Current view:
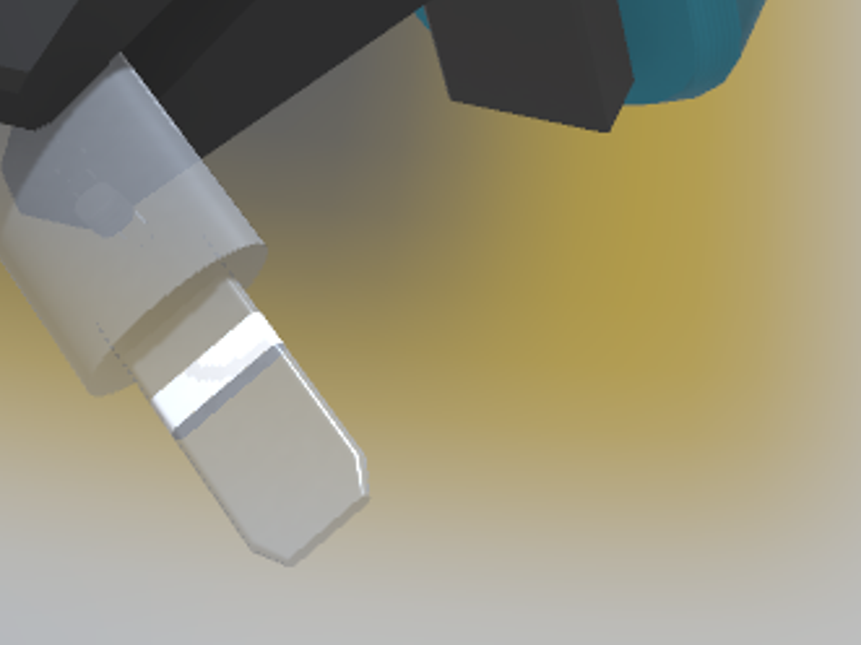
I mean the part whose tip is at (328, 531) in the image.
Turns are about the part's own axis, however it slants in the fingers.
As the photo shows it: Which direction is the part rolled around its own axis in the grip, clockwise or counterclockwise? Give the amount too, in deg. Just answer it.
Counterclockwise, 16.7°
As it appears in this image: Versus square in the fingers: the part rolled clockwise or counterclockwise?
Counterclockwise
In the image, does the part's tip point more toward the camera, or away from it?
Toward
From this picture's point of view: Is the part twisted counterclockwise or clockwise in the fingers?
Counterclockwise
